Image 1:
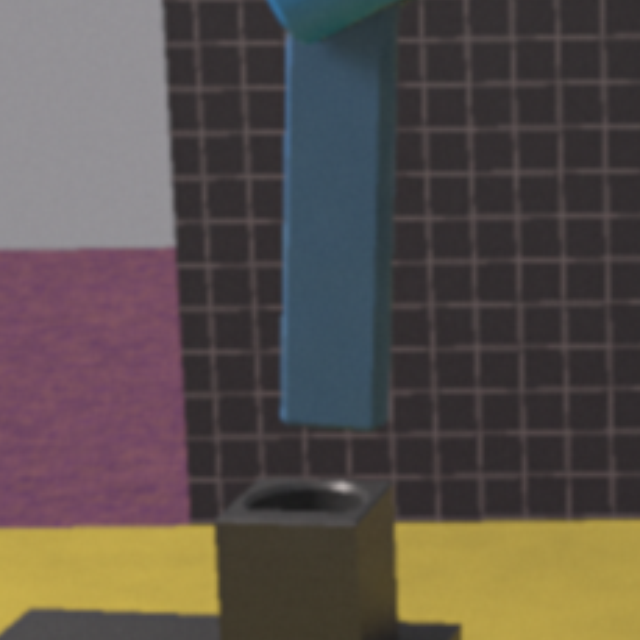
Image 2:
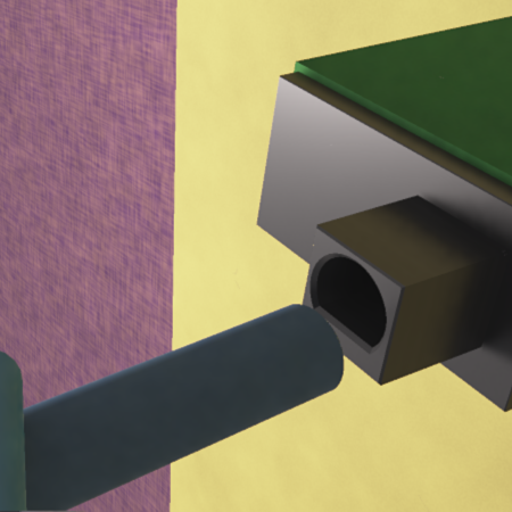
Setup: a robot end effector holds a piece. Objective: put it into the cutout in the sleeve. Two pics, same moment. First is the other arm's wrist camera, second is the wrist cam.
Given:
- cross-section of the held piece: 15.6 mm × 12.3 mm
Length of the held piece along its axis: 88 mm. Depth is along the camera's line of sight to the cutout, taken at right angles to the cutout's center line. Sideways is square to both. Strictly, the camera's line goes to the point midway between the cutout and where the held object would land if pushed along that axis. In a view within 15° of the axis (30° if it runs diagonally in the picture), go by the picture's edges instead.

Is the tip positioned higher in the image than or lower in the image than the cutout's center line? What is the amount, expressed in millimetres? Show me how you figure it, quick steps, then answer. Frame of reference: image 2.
Tip at (311, 346), cutout at (346, 304)
Gap along the axis ≈ 12.4 mm
Pushed straight in, it lands at (367, 327)
Its miss has a component of 28.4 px down in the image
Scale that way ≈ 5.87 px/mm
Offset = 28.4 / 5.87 = 4.8 mm
Final answer: 4.8 mm lower

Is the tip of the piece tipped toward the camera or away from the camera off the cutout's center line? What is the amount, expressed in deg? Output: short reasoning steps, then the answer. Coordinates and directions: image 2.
Tip at (311, 346)
50 mm back along its center line: (63, 451)
If it were straight, that would be at (53, 438)
The difference has a component of 5.3 px toward the camera
At about 2.49 px/mm, that's 5.3 / 2.49 = 2.1 mm
Its tail end leans asin(2.1 / 50) = 2° that way, so its tip points away from the camera
Final answer: 2 degrees away

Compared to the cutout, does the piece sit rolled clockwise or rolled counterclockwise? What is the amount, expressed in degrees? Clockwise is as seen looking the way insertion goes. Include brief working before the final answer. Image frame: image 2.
Across its tip, its midline runs from (282, 325) to (343, 369)
Matched to the cutout, that would run from (282, 324) to (342, 370)
So it's rolled about 1° counterclockwise
Final answer: 1 degree counterclockwise

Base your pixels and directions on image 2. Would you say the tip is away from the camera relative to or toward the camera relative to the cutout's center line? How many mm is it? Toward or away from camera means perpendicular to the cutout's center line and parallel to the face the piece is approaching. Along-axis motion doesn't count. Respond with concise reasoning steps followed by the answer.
Image 2: tip at (311, 346), cutout at (346, 304)
Image 1: tip at (335, 421), cutout at (305, 499)
Let g be the gap along the axis, d the offset away from image 2's camera, and s the offset downward in image 2
s ≈ 4.8 mm
In image 2 it looks 7.9 mm out along the axis: 0.78 g + 0.63 d - 0.01 s = 7.9
In image 1 it looks 11.1 mm out along the axis: 0.96 g - 0.14 d - 0.25 s = 11.1
Solving: g = 12.4 mm, d = -2.8 mm
Final answer: 2.8 mm toward
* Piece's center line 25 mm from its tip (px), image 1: (338, 254)
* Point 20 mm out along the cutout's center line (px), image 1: (299, 368)
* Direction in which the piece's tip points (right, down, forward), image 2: [0.87, -0.23, 0.44]
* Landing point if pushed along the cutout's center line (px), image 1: (338, 503)

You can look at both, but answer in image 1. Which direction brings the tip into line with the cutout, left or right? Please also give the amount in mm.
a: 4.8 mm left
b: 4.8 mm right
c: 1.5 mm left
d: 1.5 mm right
a

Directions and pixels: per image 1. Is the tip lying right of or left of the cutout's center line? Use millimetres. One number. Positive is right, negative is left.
4.8
